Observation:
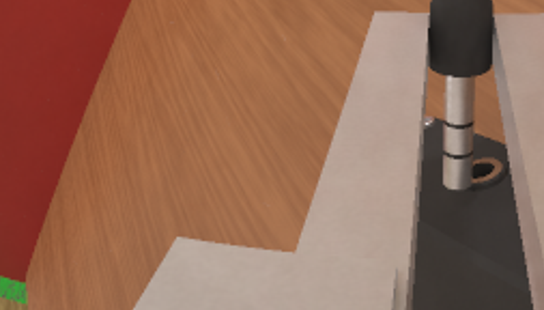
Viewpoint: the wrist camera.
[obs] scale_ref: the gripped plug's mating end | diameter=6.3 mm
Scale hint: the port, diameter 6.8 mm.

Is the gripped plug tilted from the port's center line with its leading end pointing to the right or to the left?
Left
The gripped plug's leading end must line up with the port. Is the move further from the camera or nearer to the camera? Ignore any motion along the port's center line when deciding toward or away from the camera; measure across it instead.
Further
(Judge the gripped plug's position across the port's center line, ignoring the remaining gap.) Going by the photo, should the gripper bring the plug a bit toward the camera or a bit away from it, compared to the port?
A bit away from the camera, 9.7 mm.
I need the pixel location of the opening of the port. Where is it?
(480, 170)
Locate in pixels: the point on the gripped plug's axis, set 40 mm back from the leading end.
(461, 20)
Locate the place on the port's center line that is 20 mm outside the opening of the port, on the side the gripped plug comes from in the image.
(459, 99)
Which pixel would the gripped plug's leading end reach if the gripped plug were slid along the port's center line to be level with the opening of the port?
(461, 198)
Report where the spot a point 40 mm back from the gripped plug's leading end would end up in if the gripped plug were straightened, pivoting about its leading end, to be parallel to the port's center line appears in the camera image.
(408, 27)
